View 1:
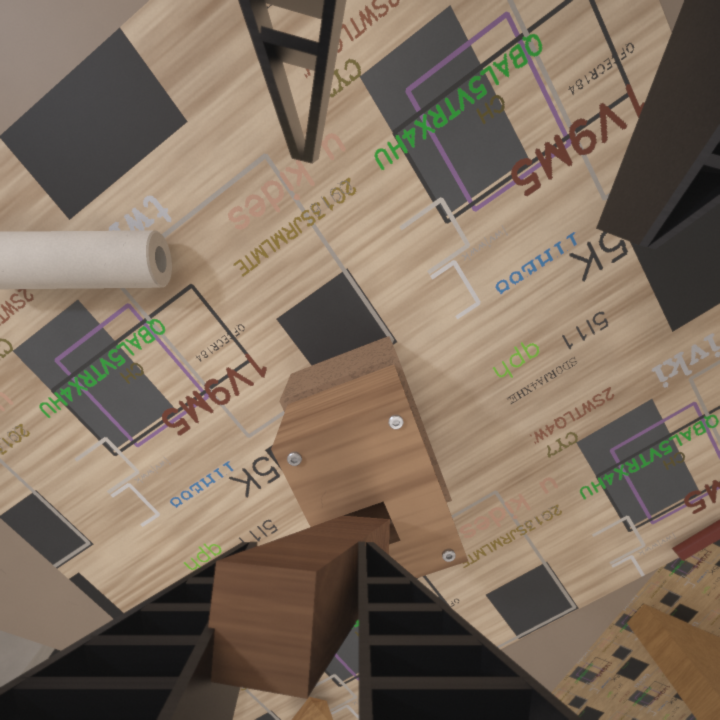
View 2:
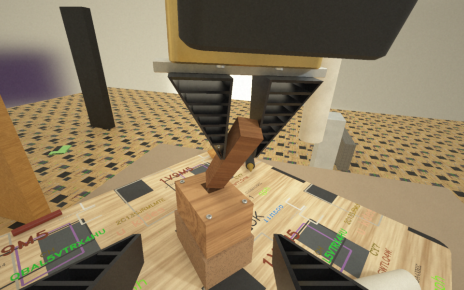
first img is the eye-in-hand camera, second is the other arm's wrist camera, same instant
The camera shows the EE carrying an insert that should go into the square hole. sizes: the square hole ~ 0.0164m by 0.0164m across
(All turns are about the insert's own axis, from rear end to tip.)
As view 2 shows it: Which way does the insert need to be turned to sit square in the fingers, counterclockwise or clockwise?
counterclockwise
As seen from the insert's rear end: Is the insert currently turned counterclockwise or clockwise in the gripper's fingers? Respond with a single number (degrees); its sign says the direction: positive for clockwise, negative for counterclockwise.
3
